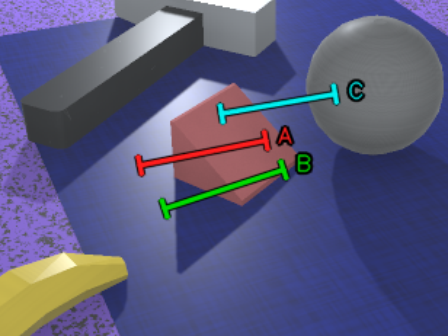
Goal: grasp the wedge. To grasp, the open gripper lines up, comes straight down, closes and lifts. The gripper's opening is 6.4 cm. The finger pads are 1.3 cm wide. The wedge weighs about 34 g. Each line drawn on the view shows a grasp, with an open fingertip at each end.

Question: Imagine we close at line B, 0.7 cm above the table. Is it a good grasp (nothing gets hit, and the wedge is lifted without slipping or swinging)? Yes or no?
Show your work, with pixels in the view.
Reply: Open fingertips: (164, 208) and (283, 169)
Way in: clear.
The fingers overlap it by 0.6 cm from their tips.
They meet a corner or a slope.
That's too steep for friction to hold.
Answer: No
